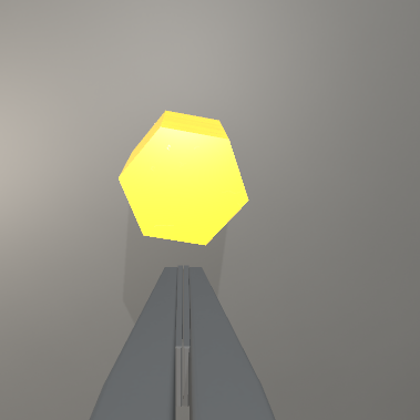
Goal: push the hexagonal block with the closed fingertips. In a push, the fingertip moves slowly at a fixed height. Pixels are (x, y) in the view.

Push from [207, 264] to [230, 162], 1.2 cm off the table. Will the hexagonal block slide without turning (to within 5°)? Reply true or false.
false

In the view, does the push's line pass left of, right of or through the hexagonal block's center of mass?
Right of it

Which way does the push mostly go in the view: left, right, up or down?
up
